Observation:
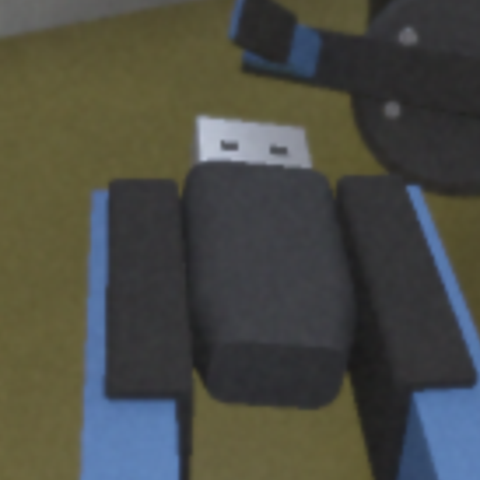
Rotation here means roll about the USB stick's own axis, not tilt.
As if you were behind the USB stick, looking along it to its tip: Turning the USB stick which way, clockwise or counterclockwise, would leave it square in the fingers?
Counterclockwise
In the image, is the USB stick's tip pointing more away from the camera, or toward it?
Away
